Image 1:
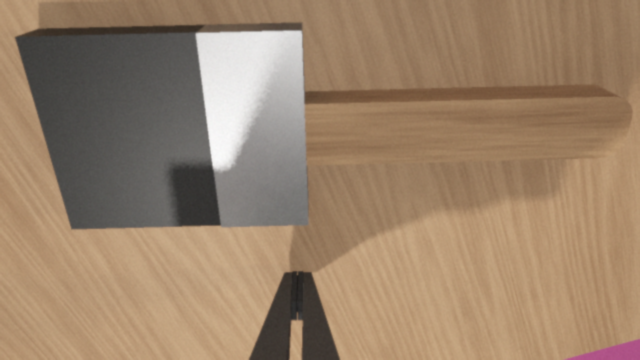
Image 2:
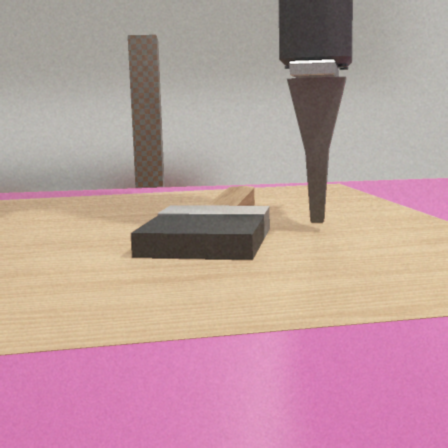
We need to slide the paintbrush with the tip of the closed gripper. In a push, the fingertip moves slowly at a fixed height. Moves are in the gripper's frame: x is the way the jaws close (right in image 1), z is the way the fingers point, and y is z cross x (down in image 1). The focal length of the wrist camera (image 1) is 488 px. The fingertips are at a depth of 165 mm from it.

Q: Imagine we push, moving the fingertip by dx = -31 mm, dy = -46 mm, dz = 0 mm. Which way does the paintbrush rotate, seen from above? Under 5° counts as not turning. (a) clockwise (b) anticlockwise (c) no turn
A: a

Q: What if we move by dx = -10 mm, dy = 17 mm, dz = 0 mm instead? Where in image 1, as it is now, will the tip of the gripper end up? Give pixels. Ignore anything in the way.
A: (271, 318)

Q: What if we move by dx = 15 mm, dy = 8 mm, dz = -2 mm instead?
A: (342, 302)

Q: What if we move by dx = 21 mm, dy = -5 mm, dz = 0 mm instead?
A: (362, 266)

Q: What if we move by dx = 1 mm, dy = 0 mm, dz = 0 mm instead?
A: (300, 278)
